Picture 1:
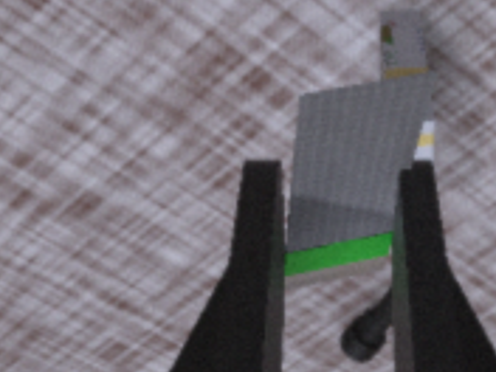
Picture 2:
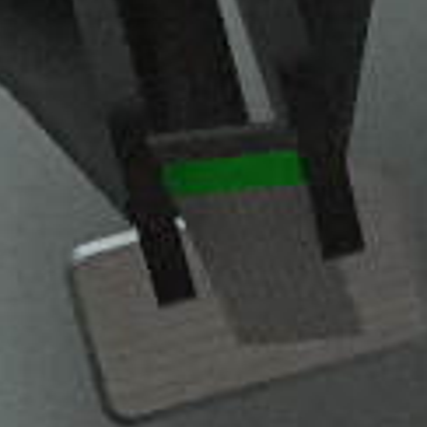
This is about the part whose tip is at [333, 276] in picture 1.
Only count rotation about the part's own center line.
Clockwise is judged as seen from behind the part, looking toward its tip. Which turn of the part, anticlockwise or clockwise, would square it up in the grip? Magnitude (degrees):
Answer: Clockwise, 15°
